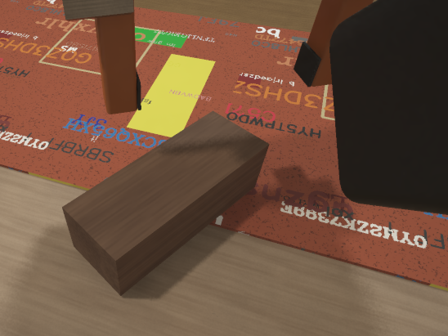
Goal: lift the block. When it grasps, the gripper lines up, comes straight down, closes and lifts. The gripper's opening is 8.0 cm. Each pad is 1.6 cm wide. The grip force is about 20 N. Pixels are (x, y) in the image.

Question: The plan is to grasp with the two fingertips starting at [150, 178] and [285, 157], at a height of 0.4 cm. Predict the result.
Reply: A finger hits the block on the way in.
